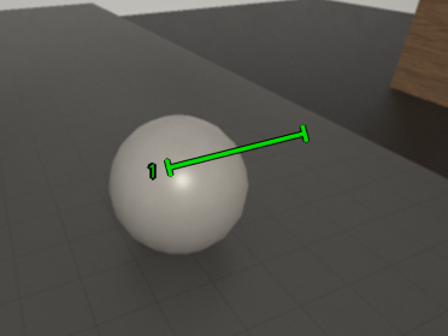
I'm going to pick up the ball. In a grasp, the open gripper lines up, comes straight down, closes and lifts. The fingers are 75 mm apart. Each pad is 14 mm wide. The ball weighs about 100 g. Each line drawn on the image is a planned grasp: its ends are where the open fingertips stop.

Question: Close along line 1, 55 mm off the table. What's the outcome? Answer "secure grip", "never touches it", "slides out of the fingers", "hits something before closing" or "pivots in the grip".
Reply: hits something before closing
